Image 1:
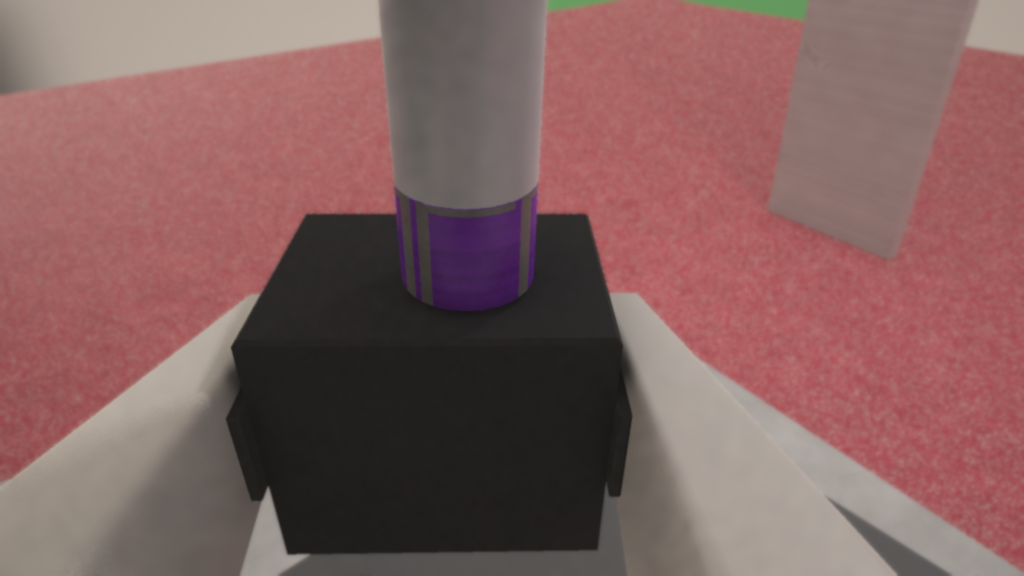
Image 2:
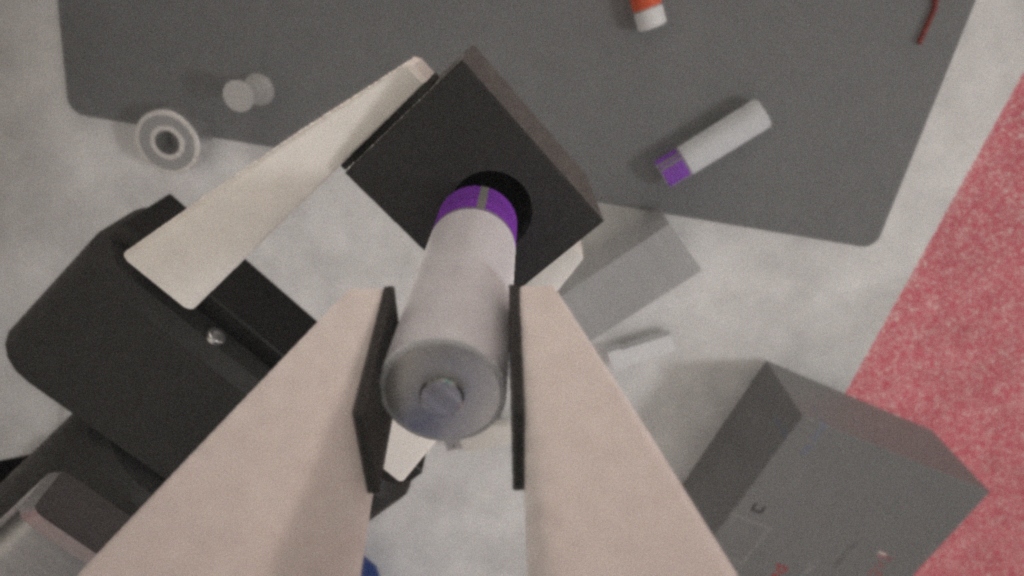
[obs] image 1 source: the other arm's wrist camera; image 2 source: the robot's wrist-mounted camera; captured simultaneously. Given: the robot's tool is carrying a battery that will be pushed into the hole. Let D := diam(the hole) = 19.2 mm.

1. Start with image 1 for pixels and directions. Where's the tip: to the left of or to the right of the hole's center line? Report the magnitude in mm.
0 mm

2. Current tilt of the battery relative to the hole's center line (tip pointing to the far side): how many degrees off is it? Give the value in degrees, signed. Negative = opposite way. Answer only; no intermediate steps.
+3

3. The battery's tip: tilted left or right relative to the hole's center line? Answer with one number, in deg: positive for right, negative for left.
-1

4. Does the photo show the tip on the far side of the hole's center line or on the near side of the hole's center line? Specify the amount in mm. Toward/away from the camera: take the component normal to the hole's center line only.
4 mm to the near side
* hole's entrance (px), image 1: (470,265)
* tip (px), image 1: (468,273)
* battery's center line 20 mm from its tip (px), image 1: (465,137)
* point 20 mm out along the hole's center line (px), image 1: (466,131)
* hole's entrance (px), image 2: (490,211)
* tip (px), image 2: (477,223)
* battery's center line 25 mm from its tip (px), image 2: (467,270)
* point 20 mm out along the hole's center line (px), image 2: (487,242)
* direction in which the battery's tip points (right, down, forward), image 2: [0.02, -0.46, 0.89]
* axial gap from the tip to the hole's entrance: 1 mm
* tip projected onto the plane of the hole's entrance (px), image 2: (477,221)
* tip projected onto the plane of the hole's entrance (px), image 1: (468,279)

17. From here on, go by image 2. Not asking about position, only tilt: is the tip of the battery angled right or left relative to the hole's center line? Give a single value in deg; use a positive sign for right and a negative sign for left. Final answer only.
+1

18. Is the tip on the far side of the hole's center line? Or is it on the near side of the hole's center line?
far side

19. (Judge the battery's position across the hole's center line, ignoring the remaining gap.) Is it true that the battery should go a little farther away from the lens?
No
